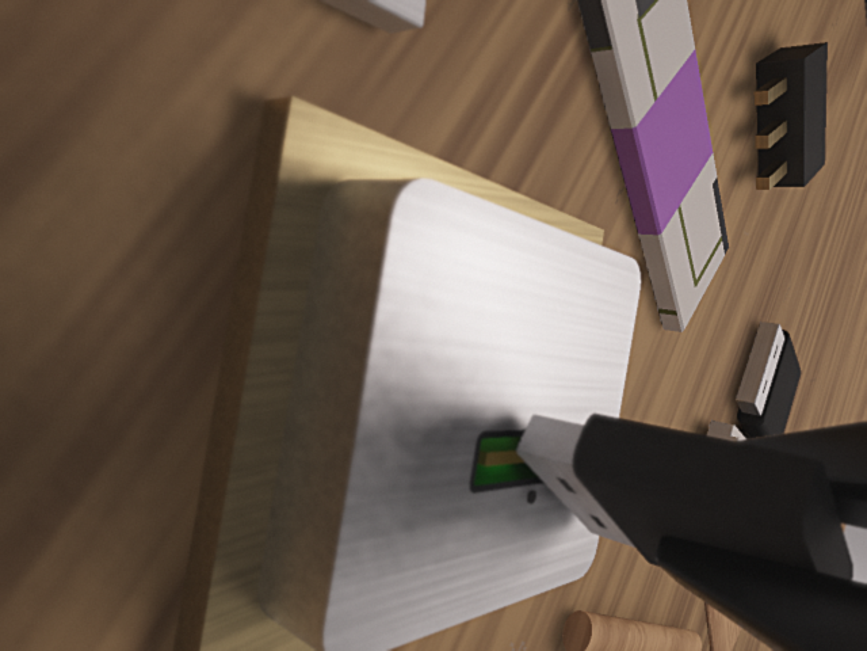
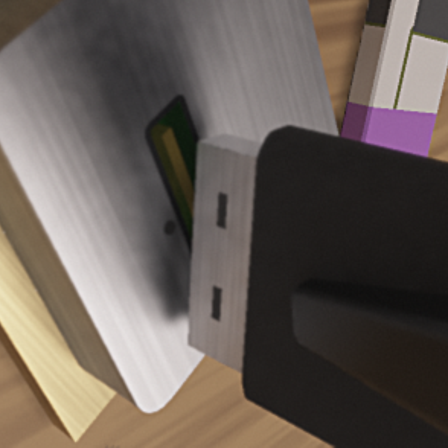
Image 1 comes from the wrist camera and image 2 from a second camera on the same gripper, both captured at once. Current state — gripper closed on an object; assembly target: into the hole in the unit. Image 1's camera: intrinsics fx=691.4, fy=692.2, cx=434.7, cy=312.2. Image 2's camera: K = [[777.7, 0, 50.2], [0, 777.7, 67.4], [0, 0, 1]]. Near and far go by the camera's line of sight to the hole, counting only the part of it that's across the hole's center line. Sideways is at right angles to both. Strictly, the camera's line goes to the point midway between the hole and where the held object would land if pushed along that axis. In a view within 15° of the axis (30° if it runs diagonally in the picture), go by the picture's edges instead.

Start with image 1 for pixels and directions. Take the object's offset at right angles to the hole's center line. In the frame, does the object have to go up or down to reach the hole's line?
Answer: It has to go up in the frame.

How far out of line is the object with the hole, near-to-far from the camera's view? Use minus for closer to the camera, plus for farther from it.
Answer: +5 mm

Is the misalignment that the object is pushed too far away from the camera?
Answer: Yes

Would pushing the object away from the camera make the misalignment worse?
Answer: Yes

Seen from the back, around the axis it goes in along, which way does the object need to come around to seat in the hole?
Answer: Counterclockwise

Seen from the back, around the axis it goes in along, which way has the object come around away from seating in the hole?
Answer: Clockwise

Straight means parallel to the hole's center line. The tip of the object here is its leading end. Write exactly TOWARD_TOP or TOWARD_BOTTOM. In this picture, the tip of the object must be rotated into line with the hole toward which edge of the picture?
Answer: TOWARD_TOP

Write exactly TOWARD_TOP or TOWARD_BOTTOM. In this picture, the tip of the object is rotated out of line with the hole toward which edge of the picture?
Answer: TOWARD_BOTTOM

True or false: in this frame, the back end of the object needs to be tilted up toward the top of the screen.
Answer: False
